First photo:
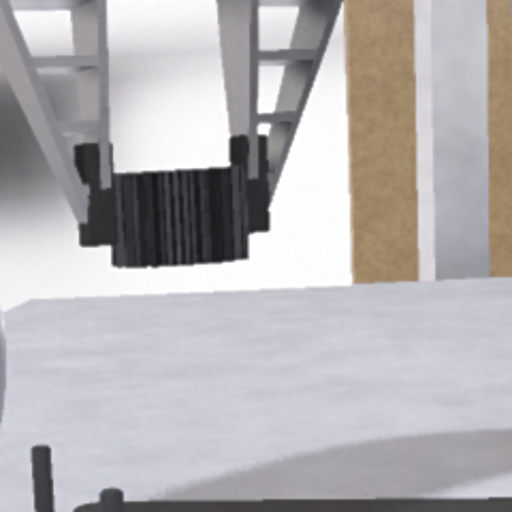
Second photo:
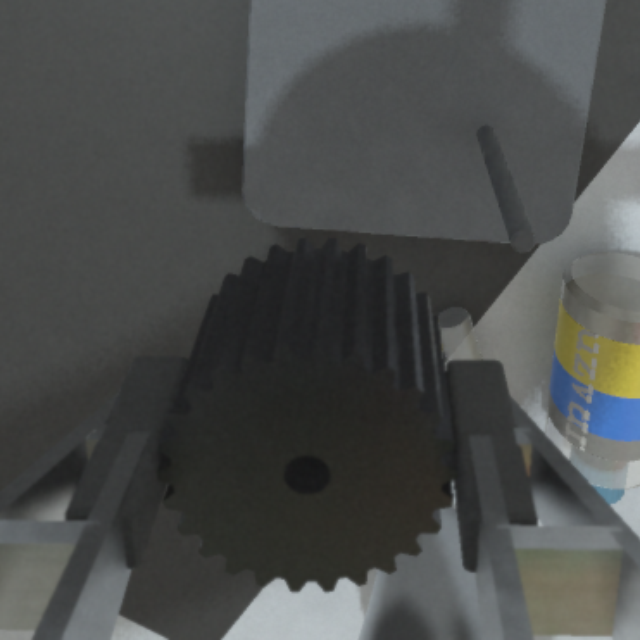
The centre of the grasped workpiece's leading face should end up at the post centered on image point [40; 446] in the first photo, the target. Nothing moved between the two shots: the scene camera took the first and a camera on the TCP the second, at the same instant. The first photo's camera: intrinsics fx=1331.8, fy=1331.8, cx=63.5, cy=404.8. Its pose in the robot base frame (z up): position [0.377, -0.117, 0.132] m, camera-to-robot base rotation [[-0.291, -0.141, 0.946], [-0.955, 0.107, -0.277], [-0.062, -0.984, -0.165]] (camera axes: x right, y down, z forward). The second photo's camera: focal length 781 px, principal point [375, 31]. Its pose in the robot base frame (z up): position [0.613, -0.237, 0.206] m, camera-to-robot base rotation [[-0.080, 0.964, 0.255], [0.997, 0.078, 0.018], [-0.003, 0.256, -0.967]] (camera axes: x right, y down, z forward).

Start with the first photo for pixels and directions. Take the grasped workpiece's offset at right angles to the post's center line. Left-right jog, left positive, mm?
37.2 mm
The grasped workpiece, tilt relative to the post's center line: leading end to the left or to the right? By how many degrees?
0°
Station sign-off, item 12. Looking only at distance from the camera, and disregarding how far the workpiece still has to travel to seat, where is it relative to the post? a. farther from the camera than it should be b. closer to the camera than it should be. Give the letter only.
a
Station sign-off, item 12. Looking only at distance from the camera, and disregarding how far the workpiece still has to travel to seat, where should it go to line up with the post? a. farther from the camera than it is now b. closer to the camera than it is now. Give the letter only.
b
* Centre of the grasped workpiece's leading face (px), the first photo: [180, 262]
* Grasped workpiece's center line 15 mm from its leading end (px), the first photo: [177, 201]
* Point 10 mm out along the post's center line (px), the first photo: [37, 406]
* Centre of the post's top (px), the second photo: [523, 242]
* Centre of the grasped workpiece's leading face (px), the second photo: [321, 345]
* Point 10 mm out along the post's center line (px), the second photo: [533, 271]
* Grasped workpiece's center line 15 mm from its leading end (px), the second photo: [312, 424]
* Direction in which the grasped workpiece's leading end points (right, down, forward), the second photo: [0.00, -0.26, 0.97]
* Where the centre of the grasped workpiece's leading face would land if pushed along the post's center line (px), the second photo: [336, 203]
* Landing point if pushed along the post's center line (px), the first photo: [188, 432]
